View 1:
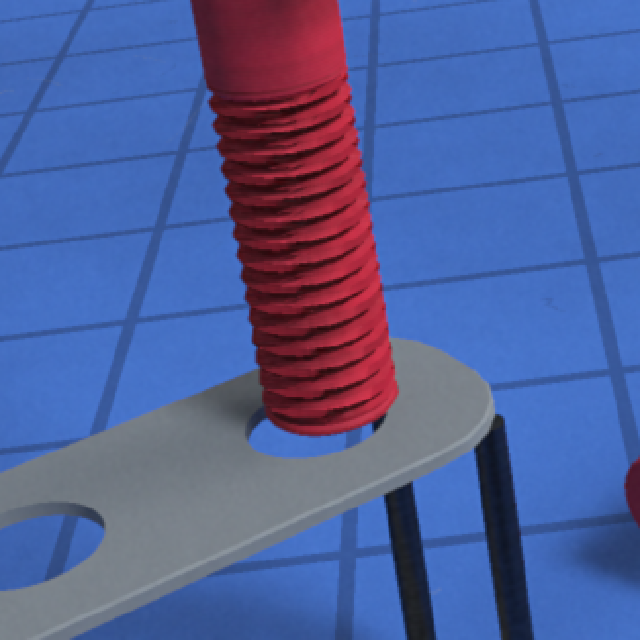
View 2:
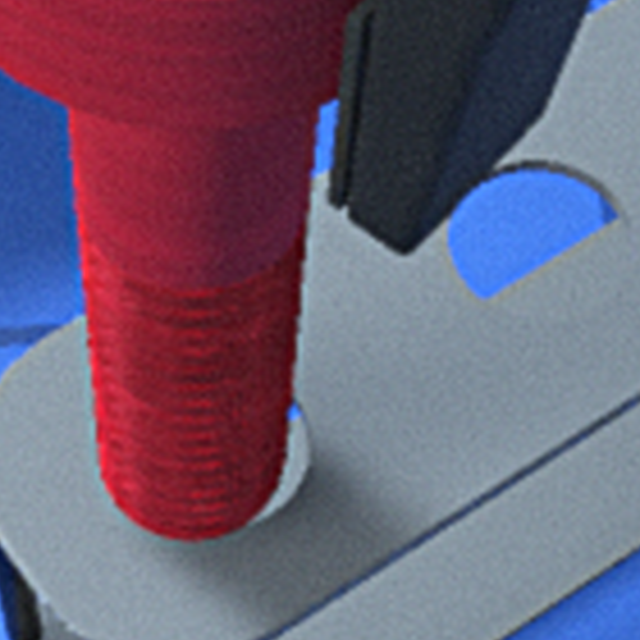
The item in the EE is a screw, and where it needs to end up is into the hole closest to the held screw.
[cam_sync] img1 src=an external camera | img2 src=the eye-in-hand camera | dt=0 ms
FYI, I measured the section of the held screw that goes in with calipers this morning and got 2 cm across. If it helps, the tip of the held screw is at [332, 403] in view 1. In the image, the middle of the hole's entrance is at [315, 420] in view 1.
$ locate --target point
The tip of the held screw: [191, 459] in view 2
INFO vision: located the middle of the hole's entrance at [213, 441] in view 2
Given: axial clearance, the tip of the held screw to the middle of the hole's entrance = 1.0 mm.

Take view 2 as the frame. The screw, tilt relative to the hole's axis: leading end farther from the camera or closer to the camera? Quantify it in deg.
0°
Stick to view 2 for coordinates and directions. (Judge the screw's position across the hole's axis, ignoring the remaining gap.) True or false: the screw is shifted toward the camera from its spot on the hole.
True
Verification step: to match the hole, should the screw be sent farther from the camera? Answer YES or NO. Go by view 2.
YES
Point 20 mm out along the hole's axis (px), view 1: [293, 294]
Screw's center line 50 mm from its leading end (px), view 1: [277, 77]
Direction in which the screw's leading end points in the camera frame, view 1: [0.13, 0.94, 0.32]
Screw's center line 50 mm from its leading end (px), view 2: [193, 192]
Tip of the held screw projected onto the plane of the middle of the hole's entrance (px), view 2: [191, 463]
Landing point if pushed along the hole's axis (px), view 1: [333, 409]
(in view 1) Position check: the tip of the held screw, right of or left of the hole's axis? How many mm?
Right, 3 mm
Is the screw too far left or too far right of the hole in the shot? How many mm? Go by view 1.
Right, 3 mm
